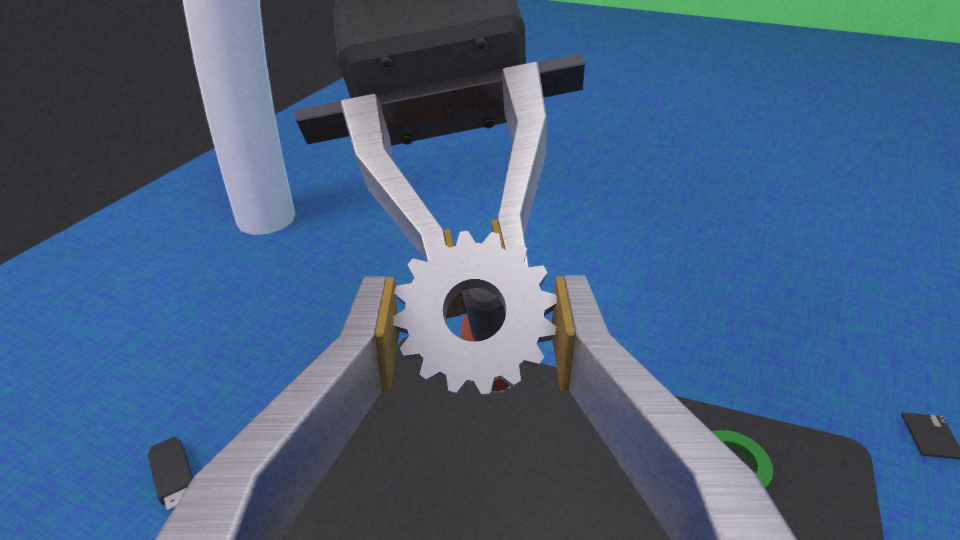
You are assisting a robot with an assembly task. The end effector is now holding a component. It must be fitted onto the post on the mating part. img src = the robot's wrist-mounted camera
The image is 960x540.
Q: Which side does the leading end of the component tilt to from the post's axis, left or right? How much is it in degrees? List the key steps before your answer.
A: Leading end at (475, 317)
10 mm back along its center line: (474, 310)
If it were straight, that would be at (473, 306)
The difference has a component of 0.2 px right
At about 4.16 px/mm, that's 0.2 / 4.16 = 0.0 mm
Its rear end leans asin(0.0 / 10) = 0° that way
=> 0°
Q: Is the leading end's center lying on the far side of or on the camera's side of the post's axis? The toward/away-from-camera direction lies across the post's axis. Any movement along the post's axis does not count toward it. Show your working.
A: Leading end at (475, 317), post at (484, 285)
Gap along the axis ≈ 10.3 mm
Pushed straight on, it lands at (477, 326)
Its miss has a component of 39.5 px towards the camera
Scale that way ≈ 3.51 px/mm
Offset = 39.5 / 3.51 = 11.3 mm
=> camera's side
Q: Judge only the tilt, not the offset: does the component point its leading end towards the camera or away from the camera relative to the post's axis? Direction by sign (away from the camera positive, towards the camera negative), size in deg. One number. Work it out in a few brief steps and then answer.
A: If it were straight, the component would be seen about 15° from end-on
It's seen about 10° from end-on
Its rear end leans 15 - 10 = 5° towards the camera, so its leading end points away from the camera
=> 5
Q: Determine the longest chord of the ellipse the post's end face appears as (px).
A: 34 px
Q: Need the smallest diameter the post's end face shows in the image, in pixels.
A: 32 px
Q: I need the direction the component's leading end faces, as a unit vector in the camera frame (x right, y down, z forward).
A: [0.03, 0.24, 0.97]
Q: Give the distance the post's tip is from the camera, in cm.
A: 17.3 cm
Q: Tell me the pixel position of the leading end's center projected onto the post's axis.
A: (483, 273)
